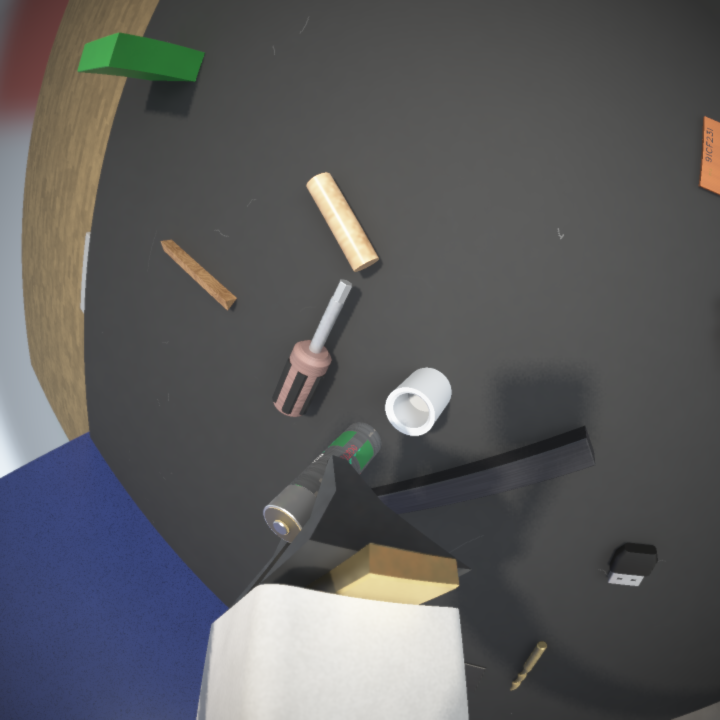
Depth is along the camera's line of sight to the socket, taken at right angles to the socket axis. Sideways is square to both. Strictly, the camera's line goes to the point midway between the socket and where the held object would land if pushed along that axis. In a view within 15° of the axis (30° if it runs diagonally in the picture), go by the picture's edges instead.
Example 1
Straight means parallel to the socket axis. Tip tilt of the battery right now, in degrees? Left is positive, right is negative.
+2°

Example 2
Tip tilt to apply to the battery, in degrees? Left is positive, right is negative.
-2°

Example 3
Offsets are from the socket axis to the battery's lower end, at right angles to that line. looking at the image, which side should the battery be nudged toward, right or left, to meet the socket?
right
